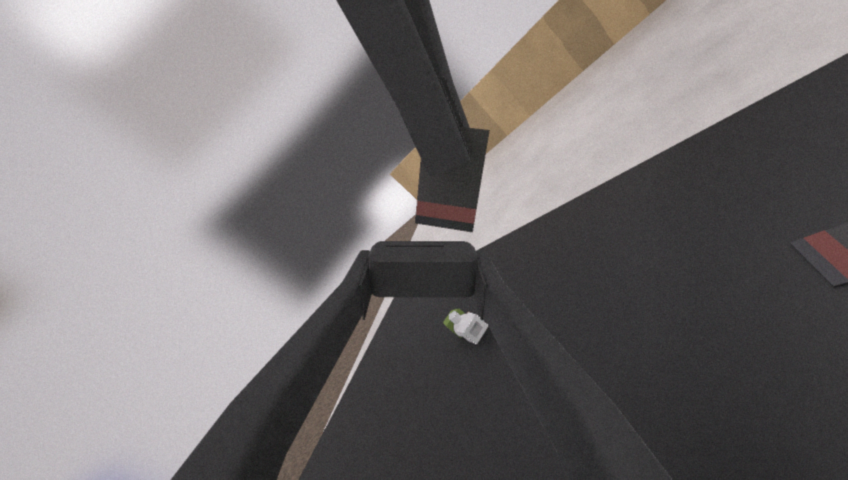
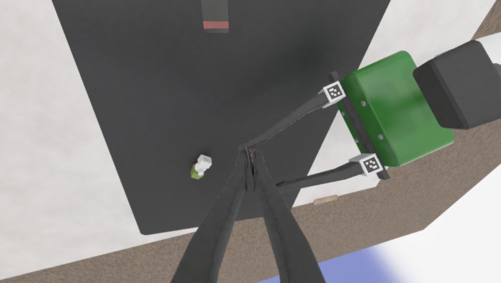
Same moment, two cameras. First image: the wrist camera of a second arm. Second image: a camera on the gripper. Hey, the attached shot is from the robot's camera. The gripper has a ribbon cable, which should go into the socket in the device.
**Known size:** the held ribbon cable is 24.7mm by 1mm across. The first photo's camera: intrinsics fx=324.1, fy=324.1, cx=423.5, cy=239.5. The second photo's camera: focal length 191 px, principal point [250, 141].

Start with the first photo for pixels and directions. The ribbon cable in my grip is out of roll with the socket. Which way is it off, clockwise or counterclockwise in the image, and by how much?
Clockwise, by 11°.

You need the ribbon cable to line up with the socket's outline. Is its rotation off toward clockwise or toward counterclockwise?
It's off toward clockwise.

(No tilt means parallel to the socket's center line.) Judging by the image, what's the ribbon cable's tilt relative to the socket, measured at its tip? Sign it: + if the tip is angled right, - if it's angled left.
-5°

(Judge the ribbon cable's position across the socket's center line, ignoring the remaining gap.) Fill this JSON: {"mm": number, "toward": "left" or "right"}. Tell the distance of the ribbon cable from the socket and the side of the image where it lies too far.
{"mm": 12.0, "toward": "right"}

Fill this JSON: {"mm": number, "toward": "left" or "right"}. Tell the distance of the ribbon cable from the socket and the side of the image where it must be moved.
{"mm": 12.0, "toward": "left"}

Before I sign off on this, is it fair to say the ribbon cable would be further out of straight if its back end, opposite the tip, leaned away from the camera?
Yes

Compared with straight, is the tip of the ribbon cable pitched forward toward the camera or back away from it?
The tip is pitched forward toward the camera.

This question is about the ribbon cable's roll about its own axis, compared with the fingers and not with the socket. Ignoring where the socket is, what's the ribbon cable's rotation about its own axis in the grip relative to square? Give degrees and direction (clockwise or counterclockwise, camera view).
14° counterclockwise
